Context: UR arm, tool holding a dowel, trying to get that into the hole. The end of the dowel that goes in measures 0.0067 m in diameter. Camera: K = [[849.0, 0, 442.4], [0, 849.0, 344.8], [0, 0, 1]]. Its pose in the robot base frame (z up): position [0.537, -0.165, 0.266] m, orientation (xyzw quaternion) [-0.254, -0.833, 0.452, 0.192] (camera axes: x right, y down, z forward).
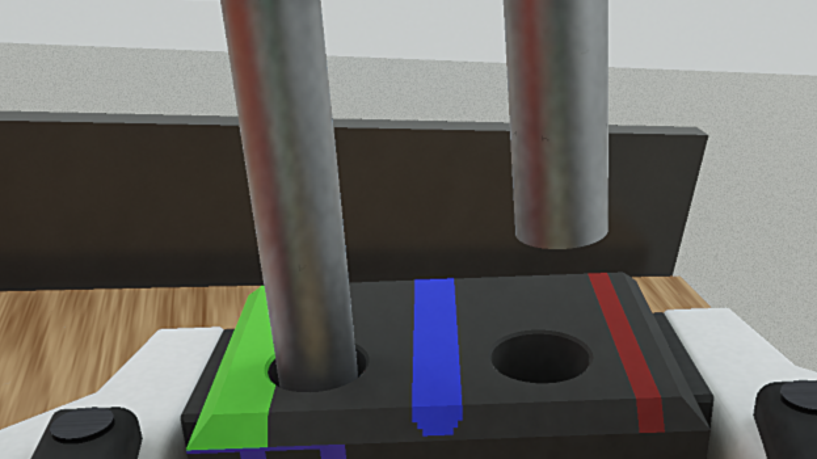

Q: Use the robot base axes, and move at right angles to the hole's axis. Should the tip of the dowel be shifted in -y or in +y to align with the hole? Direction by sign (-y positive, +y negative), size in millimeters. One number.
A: 4
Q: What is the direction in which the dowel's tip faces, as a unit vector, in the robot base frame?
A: [-0.12, 0.14, -0.98]
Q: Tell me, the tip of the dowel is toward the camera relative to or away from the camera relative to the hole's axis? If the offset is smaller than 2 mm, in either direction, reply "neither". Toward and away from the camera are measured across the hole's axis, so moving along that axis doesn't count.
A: Toward
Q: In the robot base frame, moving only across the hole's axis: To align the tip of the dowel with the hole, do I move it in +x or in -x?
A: -x
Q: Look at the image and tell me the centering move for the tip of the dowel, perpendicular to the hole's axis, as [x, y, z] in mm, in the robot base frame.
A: [-1.6, -3.6, -0.2]
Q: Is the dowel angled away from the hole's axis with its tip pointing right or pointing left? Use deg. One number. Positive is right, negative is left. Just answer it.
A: 3.4
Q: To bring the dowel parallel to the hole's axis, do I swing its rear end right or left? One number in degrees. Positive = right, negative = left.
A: 3.4
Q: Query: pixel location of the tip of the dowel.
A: (561, 230)
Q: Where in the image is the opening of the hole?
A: (540, 355)
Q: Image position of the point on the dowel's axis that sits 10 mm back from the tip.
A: (557, 93)
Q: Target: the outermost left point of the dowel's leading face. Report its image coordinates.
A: (515, 232)
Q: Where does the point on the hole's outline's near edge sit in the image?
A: (538, 381)
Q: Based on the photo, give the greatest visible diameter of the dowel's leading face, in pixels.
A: 92
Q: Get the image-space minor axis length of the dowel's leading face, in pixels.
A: 35
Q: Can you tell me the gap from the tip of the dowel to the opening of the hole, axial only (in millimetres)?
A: 13
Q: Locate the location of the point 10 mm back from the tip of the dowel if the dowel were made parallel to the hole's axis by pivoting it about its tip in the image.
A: (566, 92)
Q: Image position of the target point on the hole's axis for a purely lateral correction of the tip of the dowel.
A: (544, 212)
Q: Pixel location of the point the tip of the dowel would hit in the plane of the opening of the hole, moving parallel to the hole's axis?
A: (555, 378)
